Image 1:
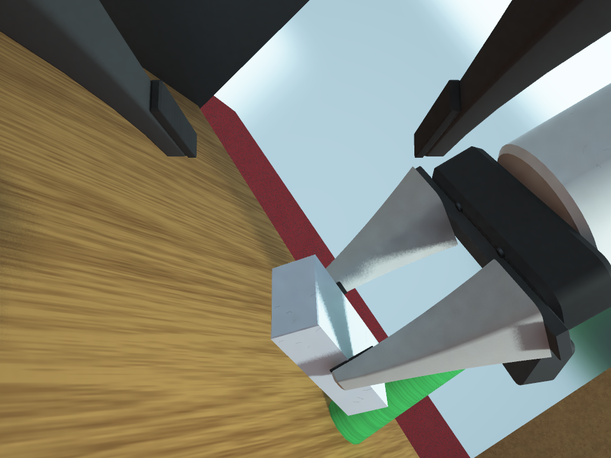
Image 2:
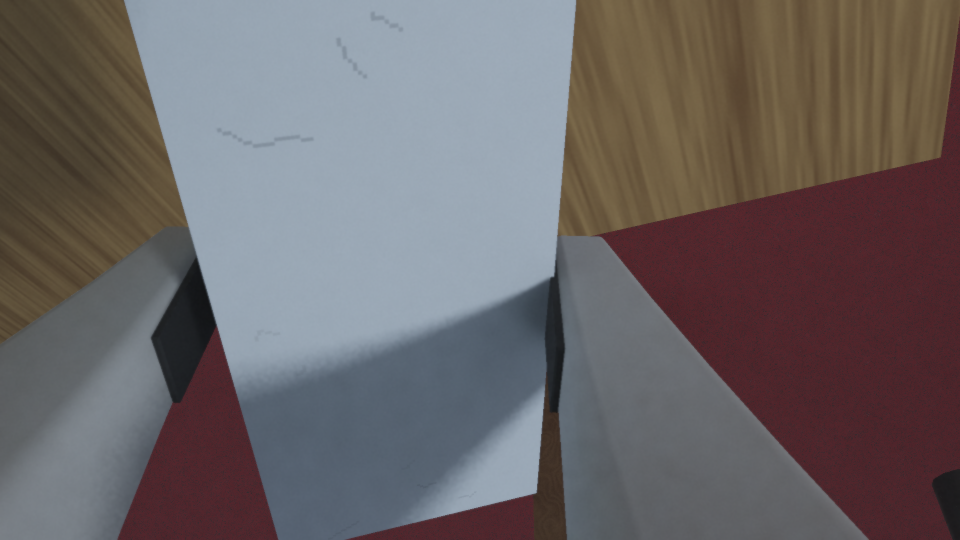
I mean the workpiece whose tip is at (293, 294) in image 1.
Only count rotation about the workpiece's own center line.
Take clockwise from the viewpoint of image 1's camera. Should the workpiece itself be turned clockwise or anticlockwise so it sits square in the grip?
anticlockwise
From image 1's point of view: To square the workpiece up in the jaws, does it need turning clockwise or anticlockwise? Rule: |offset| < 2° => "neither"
anticlockwise
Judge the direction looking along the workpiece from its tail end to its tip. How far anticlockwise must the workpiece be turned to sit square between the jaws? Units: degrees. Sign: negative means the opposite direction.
-17
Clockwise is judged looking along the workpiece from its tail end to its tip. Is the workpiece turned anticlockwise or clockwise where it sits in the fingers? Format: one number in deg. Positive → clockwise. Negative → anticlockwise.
-17
